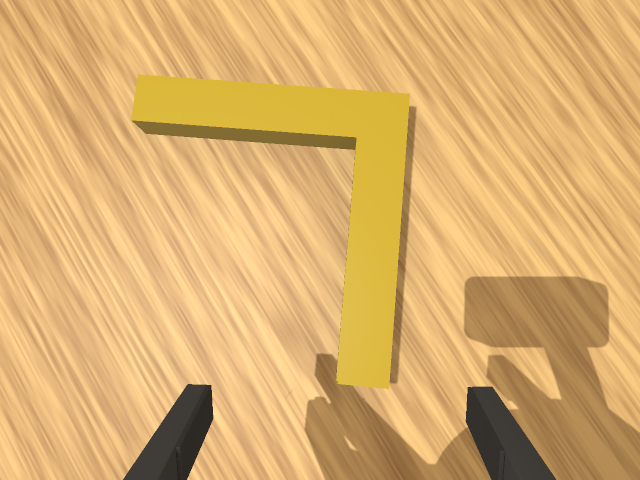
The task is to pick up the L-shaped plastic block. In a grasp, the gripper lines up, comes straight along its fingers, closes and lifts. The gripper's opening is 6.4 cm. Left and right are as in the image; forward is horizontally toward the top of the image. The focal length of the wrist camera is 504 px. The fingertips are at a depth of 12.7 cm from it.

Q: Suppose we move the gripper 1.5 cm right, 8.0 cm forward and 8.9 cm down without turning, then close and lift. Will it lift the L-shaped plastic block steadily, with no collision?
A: Yes

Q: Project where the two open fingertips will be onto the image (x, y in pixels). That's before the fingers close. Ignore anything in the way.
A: (298, 182) and (442, 181)
